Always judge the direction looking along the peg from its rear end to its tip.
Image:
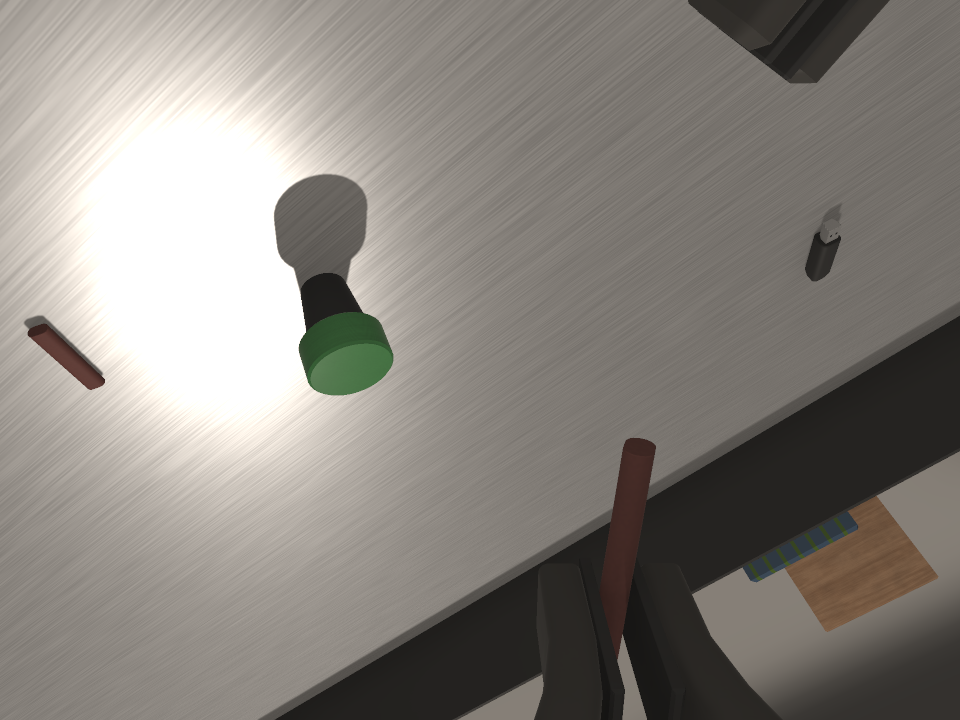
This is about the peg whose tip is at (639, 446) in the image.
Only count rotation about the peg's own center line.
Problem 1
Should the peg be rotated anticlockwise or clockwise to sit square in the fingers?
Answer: Clockwise
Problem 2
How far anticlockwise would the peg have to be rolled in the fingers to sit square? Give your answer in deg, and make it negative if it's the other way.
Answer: -19.6
